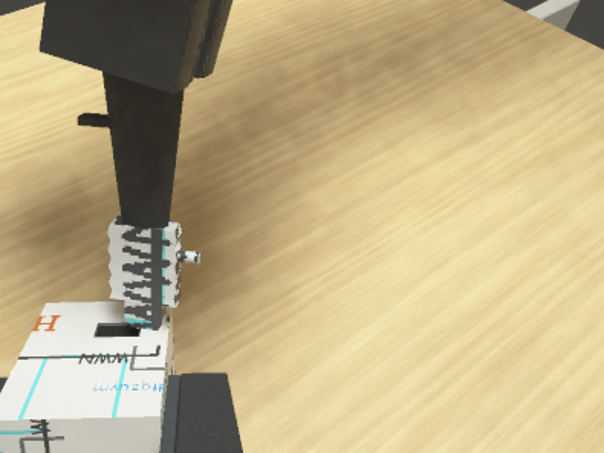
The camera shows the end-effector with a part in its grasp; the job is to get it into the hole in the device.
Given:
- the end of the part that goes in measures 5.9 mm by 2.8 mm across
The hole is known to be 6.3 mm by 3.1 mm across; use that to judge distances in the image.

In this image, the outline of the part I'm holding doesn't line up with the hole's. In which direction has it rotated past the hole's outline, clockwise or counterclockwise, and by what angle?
Clockwise, 12°.
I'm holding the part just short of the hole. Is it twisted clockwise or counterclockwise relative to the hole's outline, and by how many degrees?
Clockwise, 12 degrees.
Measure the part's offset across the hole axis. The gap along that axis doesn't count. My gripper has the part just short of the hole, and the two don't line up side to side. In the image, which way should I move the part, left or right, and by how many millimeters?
Left, 4.3 mm
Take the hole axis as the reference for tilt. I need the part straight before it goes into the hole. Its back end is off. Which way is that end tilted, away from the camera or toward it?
Toward the camera.
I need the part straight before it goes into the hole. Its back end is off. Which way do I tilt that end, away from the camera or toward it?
Away from the camera.
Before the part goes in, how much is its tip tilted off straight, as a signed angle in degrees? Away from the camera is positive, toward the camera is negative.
+2°
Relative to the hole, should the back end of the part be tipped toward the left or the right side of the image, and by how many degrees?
Toward the left side, 2 degrees
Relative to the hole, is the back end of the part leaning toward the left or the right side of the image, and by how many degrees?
Toward the right side, 2 degrees
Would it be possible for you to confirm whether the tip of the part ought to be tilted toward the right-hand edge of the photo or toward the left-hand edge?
It ought to be tilted toward the right-hand edge.
